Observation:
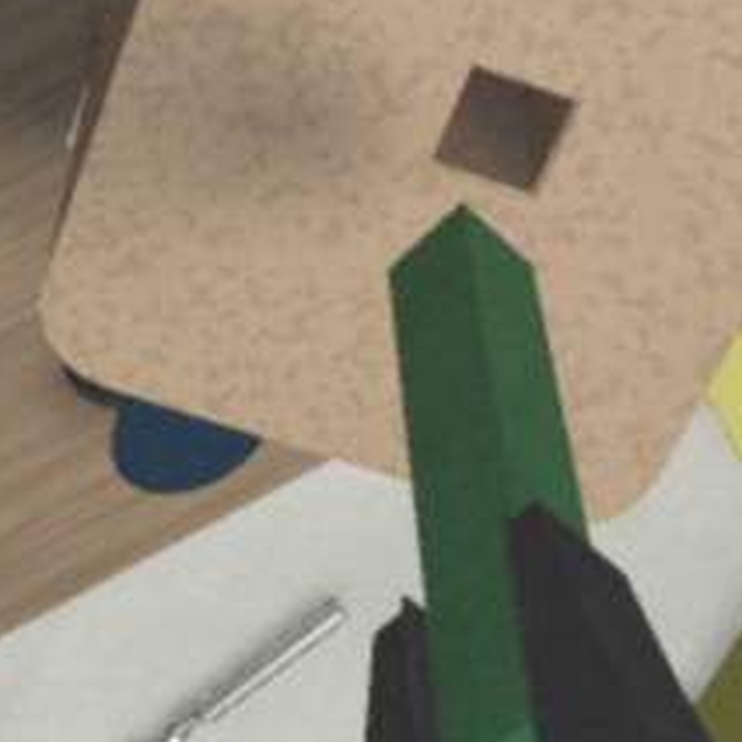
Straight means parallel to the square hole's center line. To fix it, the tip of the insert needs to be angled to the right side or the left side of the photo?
It needs to be angled to the right side.
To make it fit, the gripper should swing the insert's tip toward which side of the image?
Right
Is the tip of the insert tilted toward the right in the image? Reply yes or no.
no
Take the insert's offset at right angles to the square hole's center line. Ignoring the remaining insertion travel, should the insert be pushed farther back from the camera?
No.
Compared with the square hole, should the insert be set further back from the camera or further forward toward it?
Further forward
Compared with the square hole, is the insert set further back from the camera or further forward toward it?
Further back
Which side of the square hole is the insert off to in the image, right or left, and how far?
Left, 5.0 mm
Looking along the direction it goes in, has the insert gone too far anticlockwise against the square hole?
No
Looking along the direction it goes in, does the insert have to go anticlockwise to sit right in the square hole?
Yes
